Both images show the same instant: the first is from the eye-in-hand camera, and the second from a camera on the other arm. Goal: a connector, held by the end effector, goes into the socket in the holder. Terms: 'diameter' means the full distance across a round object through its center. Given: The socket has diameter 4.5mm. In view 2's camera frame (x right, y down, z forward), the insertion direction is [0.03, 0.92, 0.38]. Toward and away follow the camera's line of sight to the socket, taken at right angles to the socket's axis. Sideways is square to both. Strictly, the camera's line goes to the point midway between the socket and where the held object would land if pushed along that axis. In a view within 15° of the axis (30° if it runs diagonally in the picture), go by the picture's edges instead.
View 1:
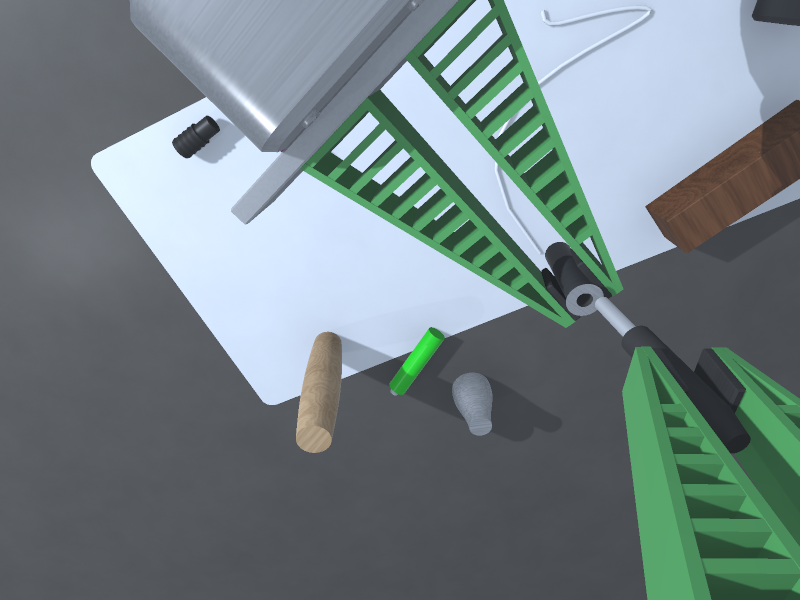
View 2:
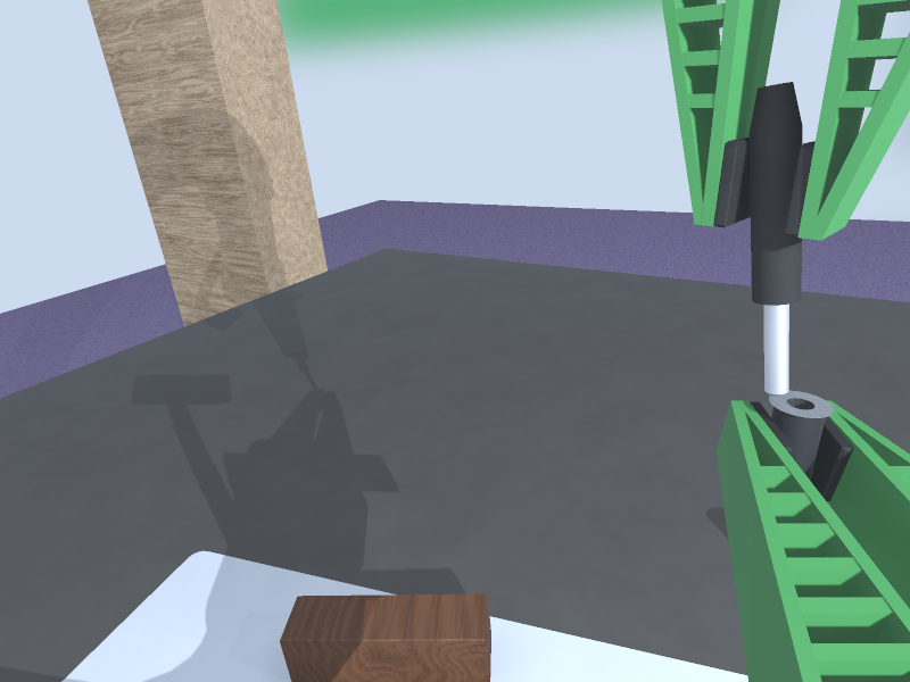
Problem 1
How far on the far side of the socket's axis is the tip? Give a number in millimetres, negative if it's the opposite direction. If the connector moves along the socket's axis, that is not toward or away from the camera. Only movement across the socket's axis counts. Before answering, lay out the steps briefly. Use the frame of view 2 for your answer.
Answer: View 2: tip at (776, 393), socket at (800, 403)
View 1: tip at (600, 302), socket at (584, 300)
Let g be the gap along the axis, d the offset away from view 2's camera, and s the offset to the right in view 2
s ≈ -4.1 mm
In view 2 it looks 1.0 mm out along the axis: 0.9 g + 0.43 d + 0.01 s = 1.0
In view 1 it looks 2.4 mm out along the axis: 0.59 g + 0.75 d - 0.29 s = 2.4
Solving: g = 0.6 mm, d = 1.1 mm
Final answer: +1.1
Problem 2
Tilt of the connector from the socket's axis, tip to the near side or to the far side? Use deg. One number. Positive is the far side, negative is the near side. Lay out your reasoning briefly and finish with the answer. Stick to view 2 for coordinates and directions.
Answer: If it were straight, the connector would be seen about 65° from end-on
It's seen about 67° from end-on
Its rear end leans 67 - 65 = 2° to the far side, so its tip points to the near side
Final answer: -2
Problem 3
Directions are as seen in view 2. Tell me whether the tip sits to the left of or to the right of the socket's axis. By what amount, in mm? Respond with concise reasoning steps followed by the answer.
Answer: Tip at (776, 393), socket at (800, 403)
Gap along the axis ≈ 0.6 mm
Pushed straight in, it lands at (776, 396)
Its miss has a component of 25.6 px left
Scale that way ≈ 6.28 px/mm
Offset = 25.6 / 6.28 = 4.1 mm
Final answer: 4.1 mm left
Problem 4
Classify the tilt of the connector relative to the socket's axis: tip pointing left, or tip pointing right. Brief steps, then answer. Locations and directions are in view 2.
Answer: Tip at (776, 393)
50 mm back along its center line: (775, 107)
If it were straight, that would be at (835, 102)
The difference has a component of 59.7 px left
At about 7.24 px/mm, that's 59.7 / 7.24 = 8.2 mm
Its rear end leans asin(8.2 / 50) = 9° that way, so its tip points right
Final answer: right
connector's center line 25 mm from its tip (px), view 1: (652, 355)
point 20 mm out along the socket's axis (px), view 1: (609, 342)
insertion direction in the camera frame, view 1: [0.00, -0.52, 0.85]
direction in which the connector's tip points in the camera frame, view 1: [-0.17, -0.50, 0.85]
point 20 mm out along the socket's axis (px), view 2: (823, 298)
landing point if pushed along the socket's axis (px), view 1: (599, 300)
